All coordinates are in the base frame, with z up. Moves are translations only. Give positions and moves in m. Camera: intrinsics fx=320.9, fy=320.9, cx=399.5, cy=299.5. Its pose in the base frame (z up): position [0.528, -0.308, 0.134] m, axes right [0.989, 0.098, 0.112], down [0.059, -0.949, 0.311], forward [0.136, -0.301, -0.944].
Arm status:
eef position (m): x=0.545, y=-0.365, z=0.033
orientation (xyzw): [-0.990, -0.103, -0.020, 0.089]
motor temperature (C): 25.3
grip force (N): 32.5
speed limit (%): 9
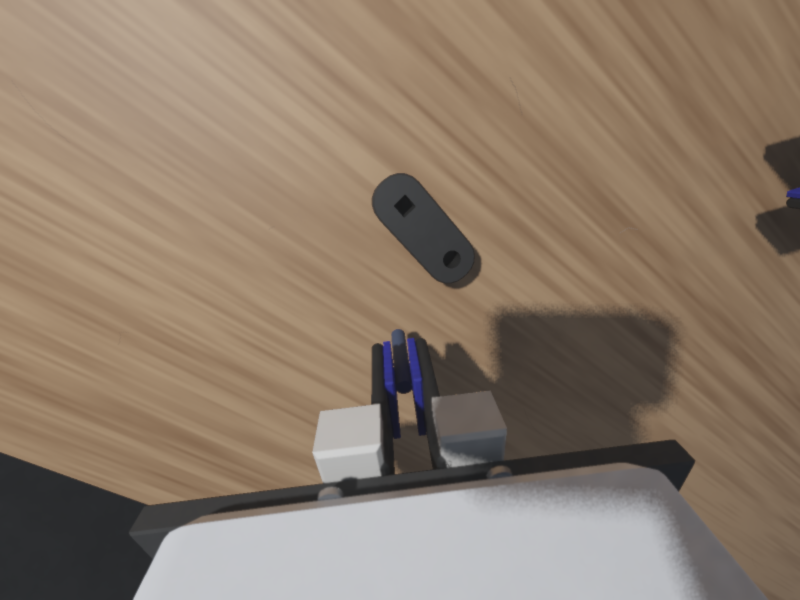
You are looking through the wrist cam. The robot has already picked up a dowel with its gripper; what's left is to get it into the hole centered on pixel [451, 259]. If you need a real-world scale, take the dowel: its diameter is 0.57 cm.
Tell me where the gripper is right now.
x=0.545, y=-0.365, z=0.033
